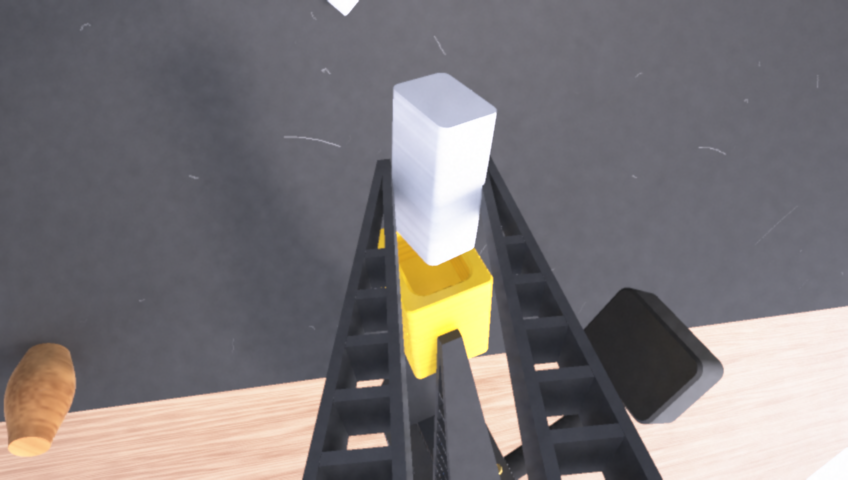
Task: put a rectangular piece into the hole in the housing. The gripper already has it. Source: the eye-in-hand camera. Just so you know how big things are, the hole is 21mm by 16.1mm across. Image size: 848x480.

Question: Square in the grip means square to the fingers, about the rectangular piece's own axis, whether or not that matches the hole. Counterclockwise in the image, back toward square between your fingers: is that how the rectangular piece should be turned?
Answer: No

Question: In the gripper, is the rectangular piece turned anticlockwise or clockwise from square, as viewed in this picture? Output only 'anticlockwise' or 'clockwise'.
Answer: anticlockwise

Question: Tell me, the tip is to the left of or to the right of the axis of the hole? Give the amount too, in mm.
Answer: Right, 1.0 mm

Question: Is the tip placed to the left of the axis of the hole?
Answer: No

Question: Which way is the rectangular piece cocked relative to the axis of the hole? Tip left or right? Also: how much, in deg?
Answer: Left, 7 degrees

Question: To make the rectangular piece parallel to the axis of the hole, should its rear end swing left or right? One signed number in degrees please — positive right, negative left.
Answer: -7

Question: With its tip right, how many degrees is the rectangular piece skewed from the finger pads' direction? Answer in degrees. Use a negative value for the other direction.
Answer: -7

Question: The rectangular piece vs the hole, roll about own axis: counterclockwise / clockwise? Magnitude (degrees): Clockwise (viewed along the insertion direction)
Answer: Counterclockwise, 11 degrees

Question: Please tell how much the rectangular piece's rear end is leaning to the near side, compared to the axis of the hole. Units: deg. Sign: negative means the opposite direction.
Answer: -7

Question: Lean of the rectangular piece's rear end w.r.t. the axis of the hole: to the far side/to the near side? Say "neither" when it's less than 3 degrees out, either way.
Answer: Far side

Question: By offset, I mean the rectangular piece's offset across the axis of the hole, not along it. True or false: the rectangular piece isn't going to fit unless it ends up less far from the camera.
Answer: False

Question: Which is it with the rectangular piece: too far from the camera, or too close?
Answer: Too close to the camera, 4.7 mm.

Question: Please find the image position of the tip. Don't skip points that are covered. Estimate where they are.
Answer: (431, 233)

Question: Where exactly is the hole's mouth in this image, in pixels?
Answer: (429, 255)

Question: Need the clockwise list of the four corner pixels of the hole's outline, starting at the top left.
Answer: (387, 237), (440, 218), (473, 274), (416, 296)

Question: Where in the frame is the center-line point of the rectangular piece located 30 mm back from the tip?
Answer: (441, 124)

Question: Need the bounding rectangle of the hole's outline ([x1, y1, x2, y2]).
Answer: [387, 218, 473, 296]

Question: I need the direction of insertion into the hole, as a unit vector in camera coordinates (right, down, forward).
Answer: [0.05, 0.62, 0.78]

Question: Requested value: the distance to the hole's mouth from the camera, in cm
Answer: 14.8 cm

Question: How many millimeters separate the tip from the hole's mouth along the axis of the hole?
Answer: 15.0 mm

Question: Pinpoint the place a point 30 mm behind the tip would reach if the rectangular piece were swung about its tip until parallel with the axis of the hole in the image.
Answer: (425, 136)

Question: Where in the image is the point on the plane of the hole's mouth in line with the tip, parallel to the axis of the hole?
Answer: (434, 269)
